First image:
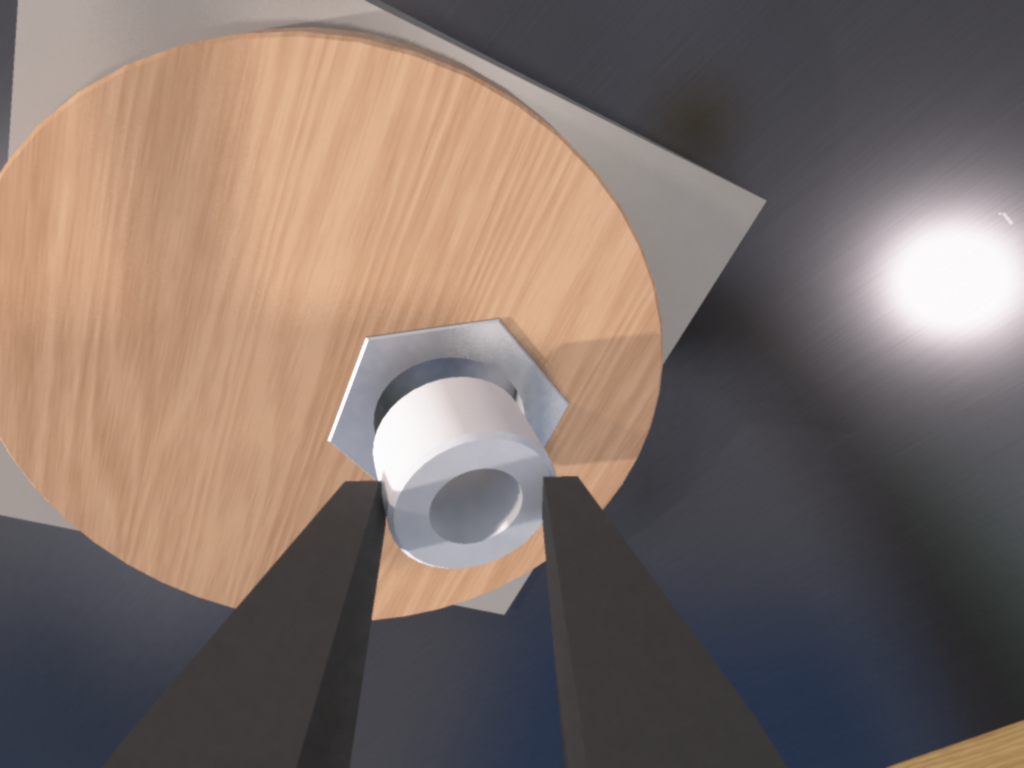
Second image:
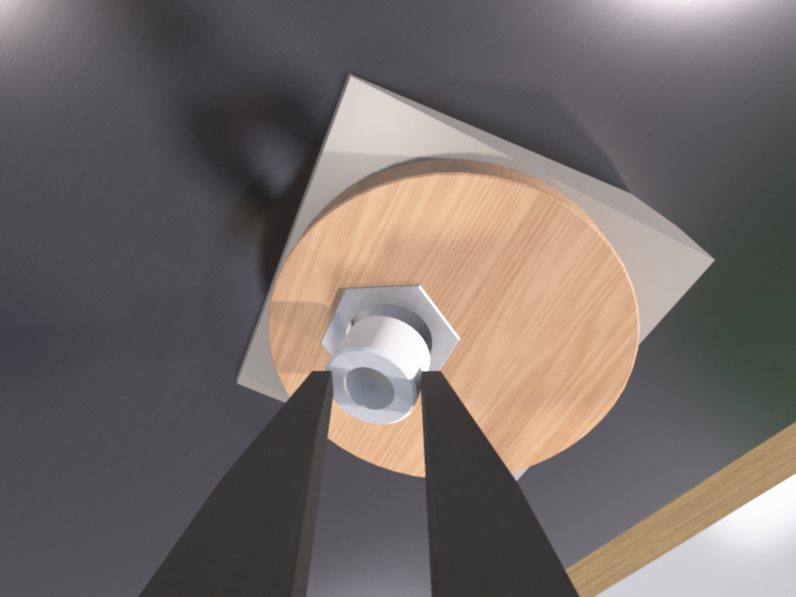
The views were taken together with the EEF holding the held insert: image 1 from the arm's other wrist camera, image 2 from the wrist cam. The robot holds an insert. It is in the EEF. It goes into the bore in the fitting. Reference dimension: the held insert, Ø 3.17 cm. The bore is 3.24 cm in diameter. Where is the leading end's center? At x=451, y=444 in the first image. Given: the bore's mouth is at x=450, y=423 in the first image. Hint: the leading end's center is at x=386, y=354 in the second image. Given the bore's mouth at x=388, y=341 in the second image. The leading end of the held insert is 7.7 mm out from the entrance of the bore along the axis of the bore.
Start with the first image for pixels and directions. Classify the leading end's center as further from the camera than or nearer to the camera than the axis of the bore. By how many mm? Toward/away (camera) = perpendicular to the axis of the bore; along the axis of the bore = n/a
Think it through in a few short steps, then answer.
The first image: leading end at x=451, y=444, bore at x=450, y=423
The second image: leading end at x=386, y=354, bore at x=388, y=341
Let g be the gap along the axis, d the offset away from the first image's camera, and s the offset to the right in the first image
s ≈ 0.0 mm
In the first image it looks 4.3 mm out along the axis: 0.57 g + 0.82 d = 4.3
In the second image it looks 4.5 mm out along the axis: 0.57 g - 0.81 d + 0.14 s = 4.5
Solving: g = 7.7 mm, d = -0.1 mm
Final answer: 0.1 mm nearer
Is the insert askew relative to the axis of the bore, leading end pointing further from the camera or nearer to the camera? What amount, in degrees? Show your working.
Leading end at x=451, y=444
10 mm back along its center line: x=463, y=474
If it were straight, that would be at x=453, y=475
The difference has a component of 0.1 px nearer to the camera
At about 4.04 px/mm, that's 0.1 / 4.04 = 0.0 mm
Its rear end leans asin(0.0 / 10) = 0° that way
Final answer: 0 degrees
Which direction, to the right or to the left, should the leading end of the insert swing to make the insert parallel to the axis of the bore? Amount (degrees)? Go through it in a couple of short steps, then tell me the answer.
Leading end at x=451, y=444
10 mm back along its center line: x=463, y=474
If it were straight, that would be at x=453, y=475
The difference has a component of 9.7 px to the right
At about 5.23 px/mm, that's 9.7 / 5.23 = 1.9 mm
Its rear end leans asin(1.9 / 10) = 11° that way, so its leading end points to the left
Final answer: 11 degrees right
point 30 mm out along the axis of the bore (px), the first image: x=457, y=521
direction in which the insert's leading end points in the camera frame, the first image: [-0.30, -0.50, 0.81]
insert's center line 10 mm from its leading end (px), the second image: x=378, y=370
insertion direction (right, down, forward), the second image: [0.09, -0.49, 0.87]
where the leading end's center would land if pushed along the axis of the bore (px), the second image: x=388, y=341
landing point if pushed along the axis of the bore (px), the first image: x=450, y=422
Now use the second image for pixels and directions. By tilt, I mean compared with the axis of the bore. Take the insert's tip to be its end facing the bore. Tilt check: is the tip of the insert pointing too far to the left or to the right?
right
